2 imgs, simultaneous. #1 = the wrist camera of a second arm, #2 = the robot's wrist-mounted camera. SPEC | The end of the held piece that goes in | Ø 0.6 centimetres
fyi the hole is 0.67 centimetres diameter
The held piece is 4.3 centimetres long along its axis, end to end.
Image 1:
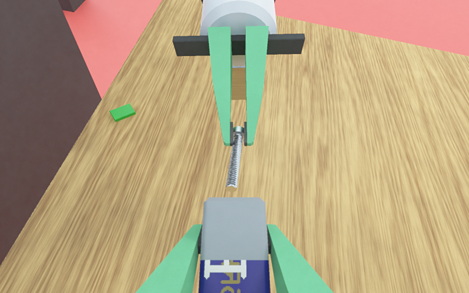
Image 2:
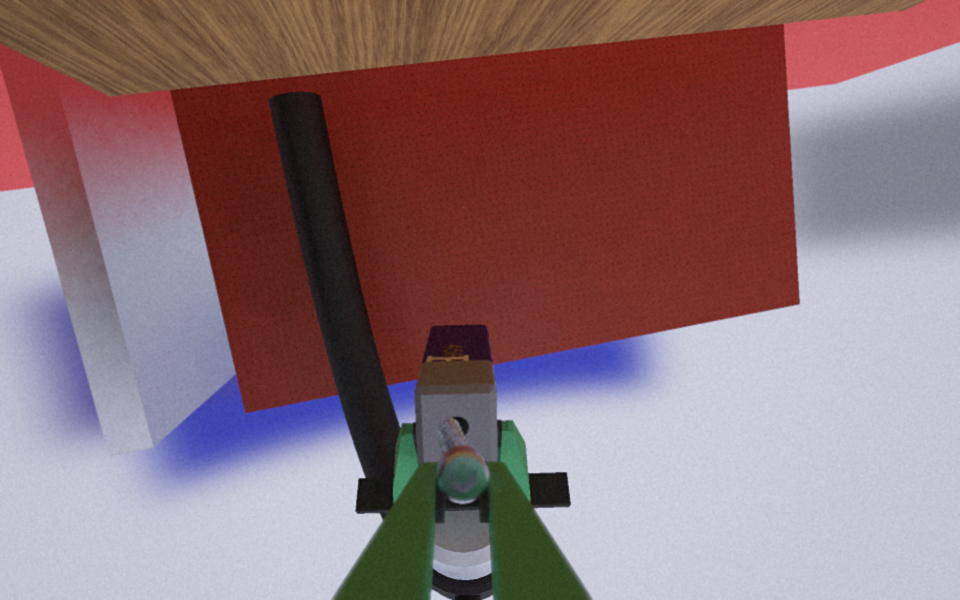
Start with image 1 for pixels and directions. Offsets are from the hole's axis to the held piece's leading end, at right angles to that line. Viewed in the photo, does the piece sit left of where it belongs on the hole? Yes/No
Yes

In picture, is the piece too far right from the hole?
No

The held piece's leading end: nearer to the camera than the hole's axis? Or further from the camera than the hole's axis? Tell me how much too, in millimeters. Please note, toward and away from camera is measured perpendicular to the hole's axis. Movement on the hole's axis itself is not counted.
Further, 5.8 mm

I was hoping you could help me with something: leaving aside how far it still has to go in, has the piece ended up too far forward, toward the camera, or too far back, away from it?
back

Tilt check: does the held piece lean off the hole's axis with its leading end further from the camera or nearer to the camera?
Nearer

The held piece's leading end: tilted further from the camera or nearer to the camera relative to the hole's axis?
Nearer
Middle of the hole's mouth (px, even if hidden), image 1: [235, 210]
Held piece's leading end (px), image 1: [231, 188]
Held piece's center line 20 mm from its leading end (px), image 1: [235, 158]
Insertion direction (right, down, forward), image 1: [0.00, 0.88, -0.48]
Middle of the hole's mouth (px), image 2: [457, 427]
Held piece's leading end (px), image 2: [448, 428]
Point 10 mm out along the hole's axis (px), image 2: [456, 444]
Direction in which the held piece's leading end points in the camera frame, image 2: [-0.13, 0.04, 0.99]
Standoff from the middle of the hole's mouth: 12.2 mm
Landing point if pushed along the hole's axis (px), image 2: [449, 408]
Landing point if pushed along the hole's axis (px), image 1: [230, 213]

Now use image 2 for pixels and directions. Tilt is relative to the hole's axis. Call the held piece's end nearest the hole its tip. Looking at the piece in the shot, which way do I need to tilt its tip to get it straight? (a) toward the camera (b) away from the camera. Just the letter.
a
